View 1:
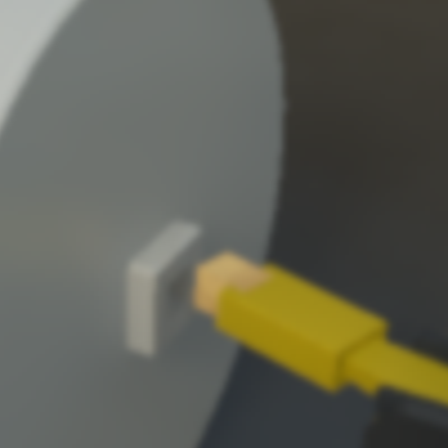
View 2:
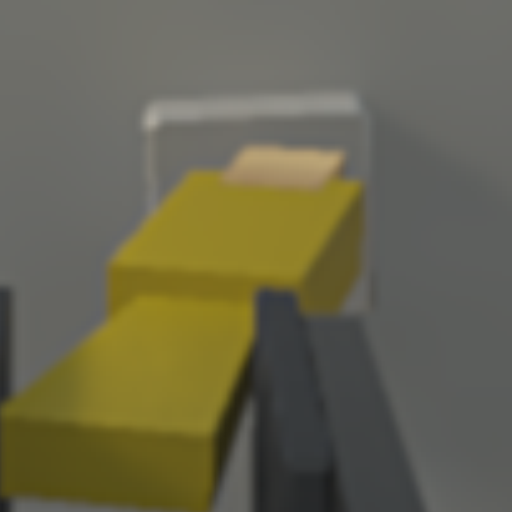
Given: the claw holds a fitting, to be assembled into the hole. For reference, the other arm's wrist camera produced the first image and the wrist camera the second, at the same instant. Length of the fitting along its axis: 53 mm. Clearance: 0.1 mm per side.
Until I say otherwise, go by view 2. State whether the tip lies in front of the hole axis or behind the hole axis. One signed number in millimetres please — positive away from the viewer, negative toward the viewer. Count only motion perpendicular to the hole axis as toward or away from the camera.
-2.4
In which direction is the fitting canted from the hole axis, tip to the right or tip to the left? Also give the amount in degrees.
right, 14°
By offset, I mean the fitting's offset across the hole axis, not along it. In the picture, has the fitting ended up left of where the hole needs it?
No
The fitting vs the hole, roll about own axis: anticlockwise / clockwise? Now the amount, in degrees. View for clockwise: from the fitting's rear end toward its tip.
clockwise, 3°
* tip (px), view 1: [210, 278]
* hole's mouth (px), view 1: [178, 292]
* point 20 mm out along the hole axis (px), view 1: [292, 328]
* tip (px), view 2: [295, 195]
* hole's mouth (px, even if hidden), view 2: [261, 218]
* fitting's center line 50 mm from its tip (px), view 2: [116, 442]
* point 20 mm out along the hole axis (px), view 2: [276, 298]
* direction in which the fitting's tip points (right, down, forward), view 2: [0.24, -0.26, 0.93]
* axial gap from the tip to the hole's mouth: 4.3 mm
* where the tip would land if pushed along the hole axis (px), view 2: [291, 180]
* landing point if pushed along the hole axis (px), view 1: [186, 270]
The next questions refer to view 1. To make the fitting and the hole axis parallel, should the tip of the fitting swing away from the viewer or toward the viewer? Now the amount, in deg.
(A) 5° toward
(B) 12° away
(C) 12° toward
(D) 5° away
C
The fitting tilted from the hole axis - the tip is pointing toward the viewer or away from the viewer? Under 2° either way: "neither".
away
